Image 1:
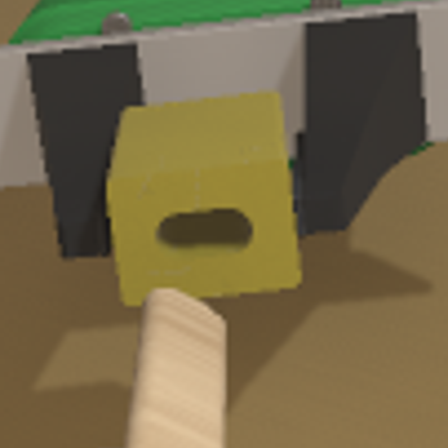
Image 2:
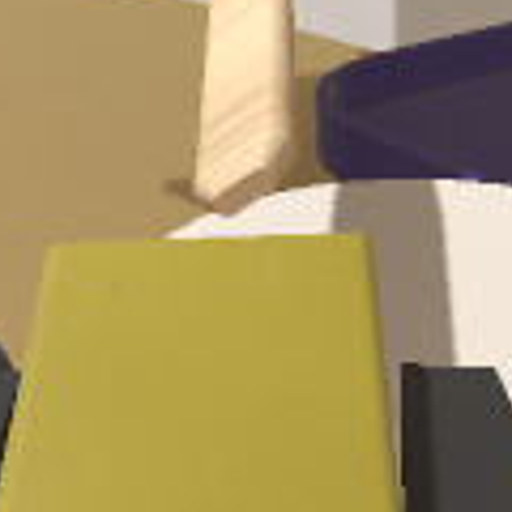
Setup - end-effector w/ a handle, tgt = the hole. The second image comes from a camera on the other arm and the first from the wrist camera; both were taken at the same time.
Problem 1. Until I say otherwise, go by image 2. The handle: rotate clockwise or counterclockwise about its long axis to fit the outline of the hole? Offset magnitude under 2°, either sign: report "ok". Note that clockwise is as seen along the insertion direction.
counterclockwise
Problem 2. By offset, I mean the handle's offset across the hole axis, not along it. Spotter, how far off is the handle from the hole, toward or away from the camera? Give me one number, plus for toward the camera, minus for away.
-0.7 mm
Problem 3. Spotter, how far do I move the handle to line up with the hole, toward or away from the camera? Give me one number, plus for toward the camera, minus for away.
+0.7 mm
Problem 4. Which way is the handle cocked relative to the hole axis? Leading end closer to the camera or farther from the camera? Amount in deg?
1° closer
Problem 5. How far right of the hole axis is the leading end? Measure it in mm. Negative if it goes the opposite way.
+2.0
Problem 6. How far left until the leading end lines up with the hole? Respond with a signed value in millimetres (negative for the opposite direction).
+2.0
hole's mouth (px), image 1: (204, 234)
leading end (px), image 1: (185, 305)
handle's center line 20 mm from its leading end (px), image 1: (180, 370)
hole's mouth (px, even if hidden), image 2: (214, 340)
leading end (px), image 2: (245, 192)
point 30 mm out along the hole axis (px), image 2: (222, 154)
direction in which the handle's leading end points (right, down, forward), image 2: [0.05, 0.37, -0.93]
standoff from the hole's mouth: 24.5 mm
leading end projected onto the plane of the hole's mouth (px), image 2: (242, 349)
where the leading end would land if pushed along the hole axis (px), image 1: (189, 242)
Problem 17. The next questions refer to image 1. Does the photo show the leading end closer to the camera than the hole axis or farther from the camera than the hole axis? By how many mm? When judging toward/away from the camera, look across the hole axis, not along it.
1.2 mm farther
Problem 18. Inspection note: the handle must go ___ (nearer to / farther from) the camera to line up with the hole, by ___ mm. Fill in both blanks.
Nearer to, 1.2 mm
